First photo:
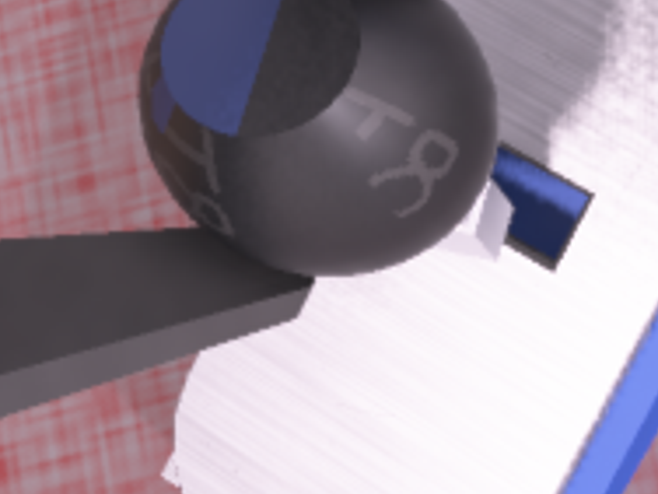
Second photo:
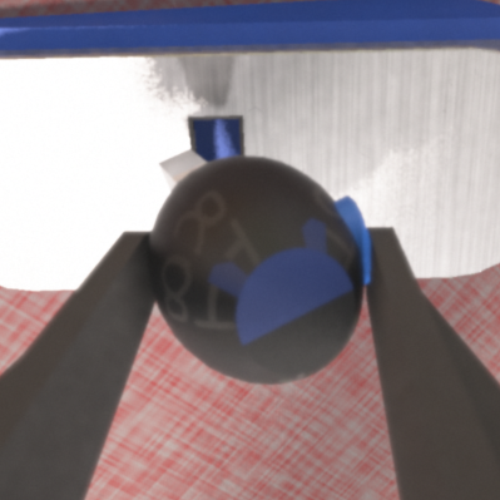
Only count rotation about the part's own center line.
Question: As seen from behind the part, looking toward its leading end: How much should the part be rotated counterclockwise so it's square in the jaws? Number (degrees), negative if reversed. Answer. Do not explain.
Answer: -19
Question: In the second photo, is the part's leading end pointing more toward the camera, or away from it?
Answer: Away
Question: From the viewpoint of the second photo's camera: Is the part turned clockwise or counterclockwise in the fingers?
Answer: Counterclockwise
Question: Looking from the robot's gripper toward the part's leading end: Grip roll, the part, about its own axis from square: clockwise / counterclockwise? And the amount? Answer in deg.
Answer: Counterclockwise, 19°
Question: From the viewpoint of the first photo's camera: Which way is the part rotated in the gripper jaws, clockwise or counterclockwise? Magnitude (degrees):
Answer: Counterclockwise, 19°
